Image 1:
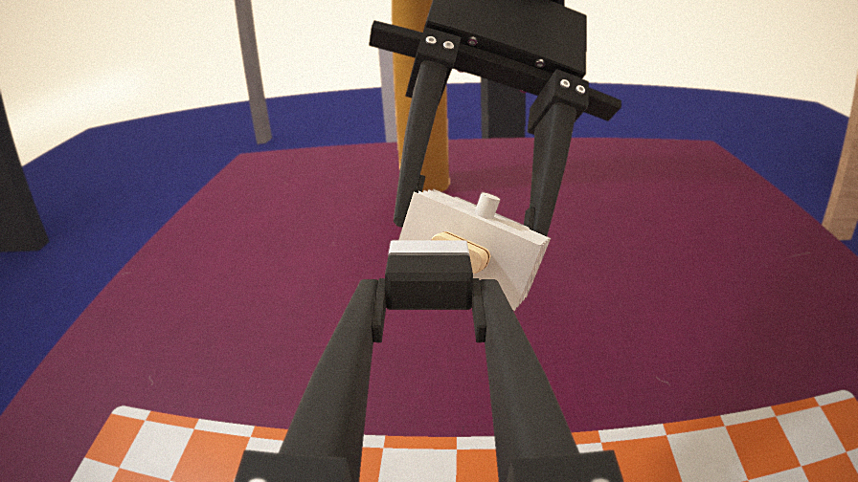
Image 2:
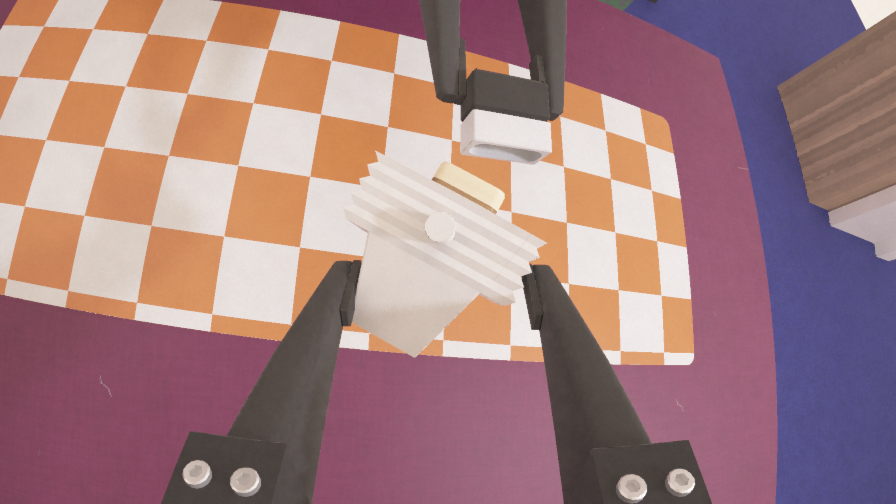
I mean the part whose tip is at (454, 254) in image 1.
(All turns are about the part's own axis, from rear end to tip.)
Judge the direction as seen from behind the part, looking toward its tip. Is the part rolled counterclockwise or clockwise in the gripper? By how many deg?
2 degrees counterclockwise
